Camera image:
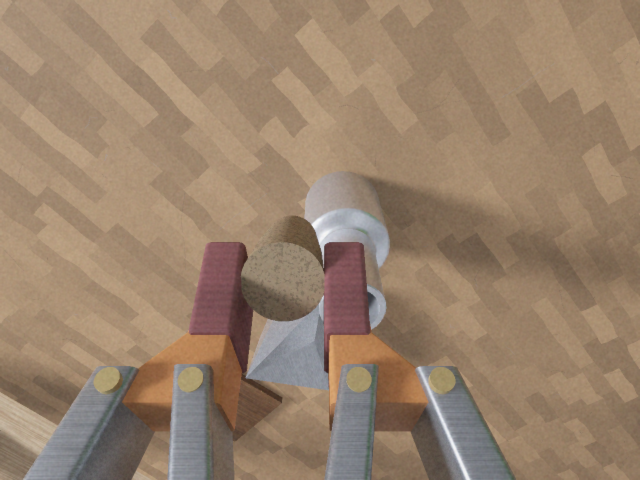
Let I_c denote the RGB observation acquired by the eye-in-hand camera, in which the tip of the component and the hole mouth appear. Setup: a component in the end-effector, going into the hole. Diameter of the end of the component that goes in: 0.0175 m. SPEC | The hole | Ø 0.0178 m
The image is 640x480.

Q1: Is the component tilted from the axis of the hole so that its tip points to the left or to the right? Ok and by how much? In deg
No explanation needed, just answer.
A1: 0°
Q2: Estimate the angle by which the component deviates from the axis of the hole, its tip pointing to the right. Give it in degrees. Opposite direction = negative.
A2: 0
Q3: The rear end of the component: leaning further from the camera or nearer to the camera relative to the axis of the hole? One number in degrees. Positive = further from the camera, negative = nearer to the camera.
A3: -14
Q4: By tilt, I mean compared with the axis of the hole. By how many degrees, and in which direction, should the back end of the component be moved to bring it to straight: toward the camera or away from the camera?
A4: 14°, away from the camera
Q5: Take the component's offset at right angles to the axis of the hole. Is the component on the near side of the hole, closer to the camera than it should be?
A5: Yes
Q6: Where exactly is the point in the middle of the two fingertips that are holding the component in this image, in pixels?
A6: [287, 268]
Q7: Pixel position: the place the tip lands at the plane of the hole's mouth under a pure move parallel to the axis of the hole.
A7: [292, 236]
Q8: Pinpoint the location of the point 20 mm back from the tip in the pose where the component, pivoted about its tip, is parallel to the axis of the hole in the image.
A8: [288, 278]
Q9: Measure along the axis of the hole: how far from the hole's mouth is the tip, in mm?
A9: 1.9 mm
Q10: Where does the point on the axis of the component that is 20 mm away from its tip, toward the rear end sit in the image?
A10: [287, 261]
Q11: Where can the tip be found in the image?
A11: [292, 239]
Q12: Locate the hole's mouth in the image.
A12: [352, 309]
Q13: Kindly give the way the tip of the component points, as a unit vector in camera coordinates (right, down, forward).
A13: [0.00, -0.27, 0.96]
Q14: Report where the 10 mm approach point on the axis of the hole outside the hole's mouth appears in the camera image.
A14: [354, 330]
